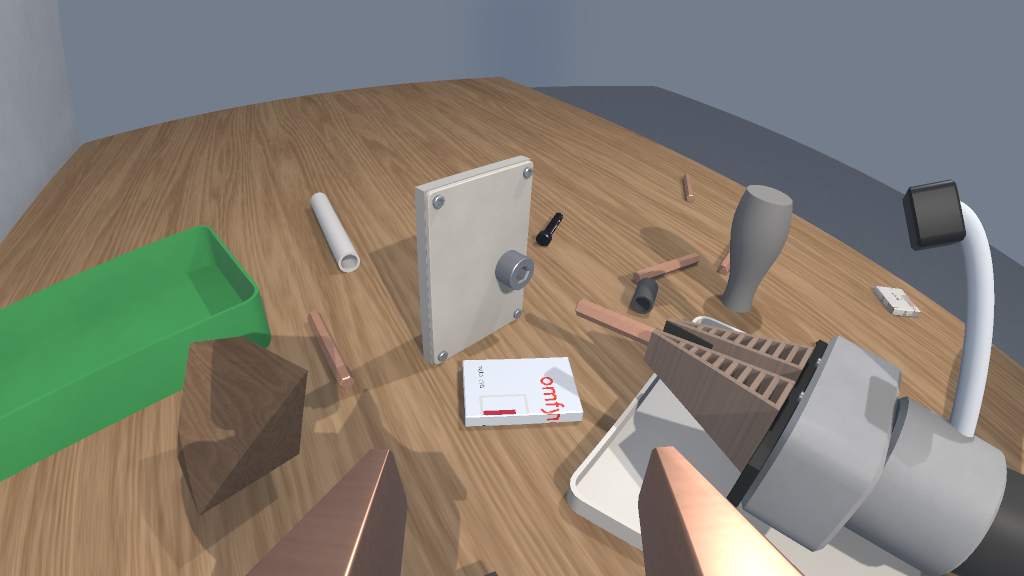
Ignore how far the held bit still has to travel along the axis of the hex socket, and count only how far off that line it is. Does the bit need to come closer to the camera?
Yes.
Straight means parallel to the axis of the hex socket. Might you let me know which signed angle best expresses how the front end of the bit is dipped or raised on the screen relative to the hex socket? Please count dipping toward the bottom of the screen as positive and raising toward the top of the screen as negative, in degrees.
+6°
